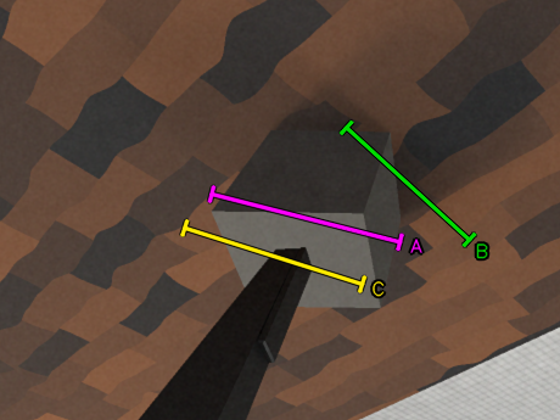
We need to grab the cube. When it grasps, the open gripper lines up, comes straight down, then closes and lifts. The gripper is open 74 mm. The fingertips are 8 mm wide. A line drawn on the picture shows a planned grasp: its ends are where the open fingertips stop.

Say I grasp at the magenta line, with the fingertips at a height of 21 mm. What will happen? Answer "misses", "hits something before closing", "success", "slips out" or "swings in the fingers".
success
